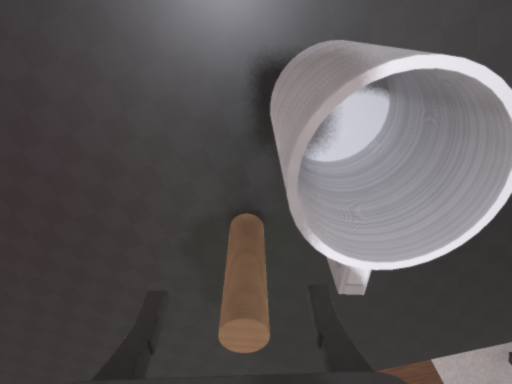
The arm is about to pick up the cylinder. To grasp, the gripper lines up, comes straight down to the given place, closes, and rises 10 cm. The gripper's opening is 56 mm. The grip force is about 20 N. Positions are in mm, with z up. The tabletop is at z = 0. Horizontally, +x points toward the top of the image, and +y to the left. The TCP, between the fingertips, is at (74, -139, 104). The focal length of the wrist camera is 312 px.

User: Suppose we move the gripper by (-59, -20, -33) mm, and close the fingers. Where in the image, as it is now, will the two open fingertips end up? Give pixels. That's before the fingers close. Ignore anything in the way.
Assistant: (229, 326) and (324, 322)

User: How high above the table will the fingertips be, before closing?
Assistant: 71 mm

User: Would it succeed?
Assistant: No

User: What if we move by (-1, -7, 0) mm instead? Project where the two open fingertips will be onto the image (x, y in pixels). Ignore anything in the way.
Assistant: (185, 297) and (323, 292)

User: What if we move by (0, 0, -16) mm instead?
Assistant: (177, 269) and (301, 264)

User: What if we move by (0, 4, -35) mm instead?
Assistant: (176, 243) and (287, 239)
